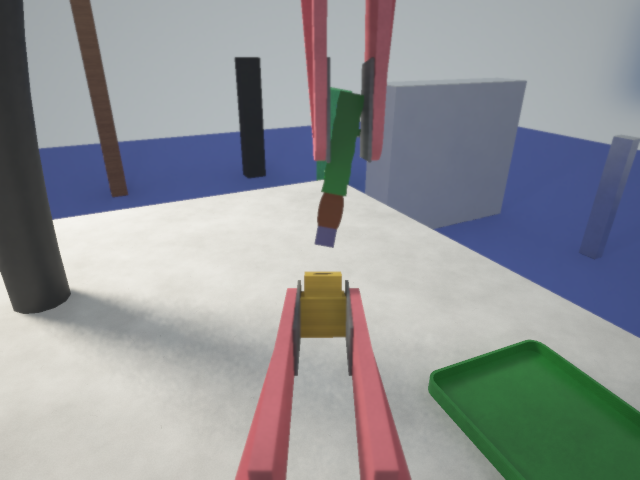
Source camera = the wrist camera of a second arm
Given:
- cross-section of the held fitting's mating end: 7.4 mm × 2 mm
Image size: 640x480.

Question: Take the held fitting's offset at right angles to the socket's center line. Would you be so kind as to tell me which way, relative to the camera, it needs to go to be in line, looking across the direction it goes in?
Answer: Away from the camera

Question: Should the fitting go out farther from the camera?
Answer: Yes
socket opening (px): [323, 273]
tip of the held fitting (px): [323, 246]
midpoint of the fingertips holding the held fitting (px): [345, 159]
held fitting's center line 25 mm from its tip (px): [336, 180]
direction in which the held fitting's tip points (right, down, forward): [-0.18, 0.98, 0.09]
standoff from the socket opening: 11.4 mm
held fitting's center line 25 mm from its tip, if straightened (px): [323, 179]
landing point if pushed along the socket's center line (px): [324, 275]
